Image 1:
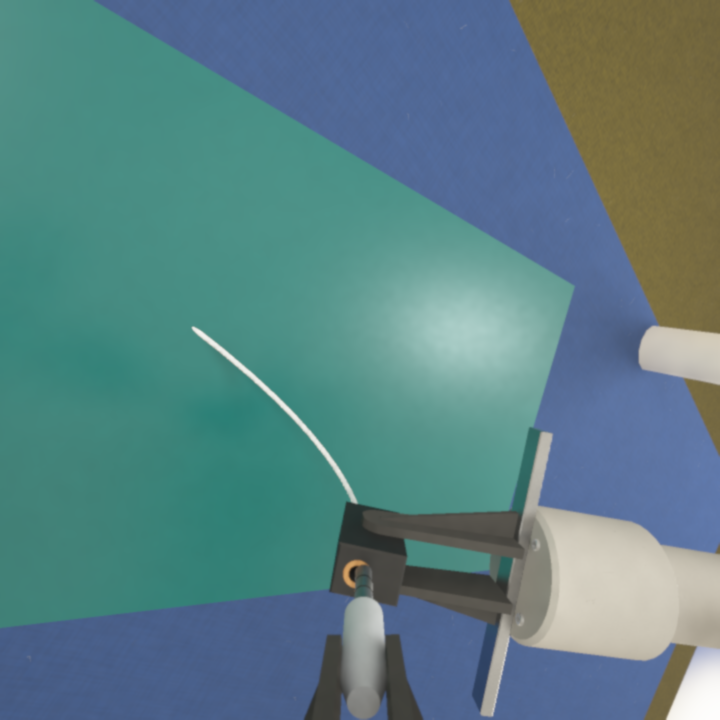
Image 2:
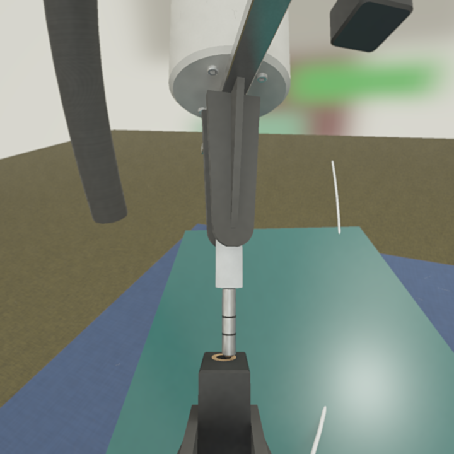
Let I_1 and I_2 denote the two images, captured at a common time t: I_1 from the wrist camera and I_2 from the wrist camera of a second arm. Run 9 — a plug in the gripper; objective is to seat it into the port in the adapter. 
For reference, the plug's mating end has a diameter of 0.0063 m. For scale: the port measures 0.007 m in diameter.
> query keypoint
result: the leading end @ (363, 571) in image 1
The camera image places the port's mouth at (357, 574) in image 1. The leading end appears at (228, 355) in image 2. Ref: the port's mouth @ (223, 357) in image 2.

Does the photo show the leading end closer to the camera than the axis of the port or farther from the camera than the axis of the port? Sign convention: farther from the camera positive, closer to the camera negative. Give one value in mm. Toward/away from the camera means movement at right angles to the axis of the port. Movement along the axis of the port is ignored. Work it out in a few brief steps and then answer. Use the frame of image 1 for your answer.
Image 1: leading end at (363, 571), port at (357, 574)
Image 2: leading end at (228, 355), port at (223, 357)
Let g be the gap along the axis, d the offset away from image 1's camera, and s the offset to the right in image 1
s ≈ 2.4 mm
In image 1 it looks -1.2 mm out along the axis: 0.44 g + 0.9 d - 0.01 s = -1.2
In image 2 it looks 0.7 mm out along the axis: 0.96 g - 0.04 d - 0.27 s = 0.7
Solving: g = 1.3 mm, d = -2.0 mm
Answer: -2.0
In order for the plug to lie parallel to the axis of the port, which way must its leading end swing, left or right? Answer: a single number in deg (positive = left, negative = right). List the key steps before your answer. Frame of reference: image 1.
Leading end at (363, 571)
50 mm back along its center line: (363, 657)
If it were straight, that would be at (360, 657)
The difference has a component of 2.7 px right
At about 3.61 px/mm, that's 2.7 / 3.61 = 0.7 mm
Its rear end leans asin(0.7 / 50) = 1° that way, so its leading end points left
Answer: -1
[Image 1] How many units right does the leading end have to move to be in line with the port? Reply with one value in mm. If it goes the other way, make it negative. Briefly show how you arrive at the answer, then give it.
Leading end at (363, 571), port at (357, 574)
Gap along the axis ≈ 1.3 mm
Pushed straight in, it lands at (363, 569)
Its miss has a component of 6.2 px right
Scale that way ≈ 2.56 px/mm
Offset = 6.2 / 2.56 = 2.4 mm
Answer: -2.4
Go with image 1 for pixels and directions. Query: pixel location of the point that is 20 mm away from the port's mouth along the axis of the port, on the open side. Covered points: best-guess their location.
(355, 602)
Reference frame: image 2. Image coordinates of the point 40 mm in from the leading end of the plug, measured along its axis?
(229, 265)
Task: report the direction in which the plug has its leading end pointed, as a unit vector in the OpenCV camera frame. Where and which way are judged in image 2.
[0.00, 0.99, -0.14]
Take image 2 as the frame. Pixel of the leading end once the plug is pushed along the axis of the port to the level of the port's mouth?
(228, 358)
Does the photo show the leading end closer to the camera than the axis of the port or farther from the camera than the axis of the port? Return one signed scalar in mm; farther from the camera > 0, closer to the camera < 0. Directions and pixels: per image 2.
-2.1
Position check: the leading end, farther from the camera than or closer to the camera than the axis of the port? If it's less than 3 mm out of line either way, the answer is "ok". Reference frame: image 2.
ok
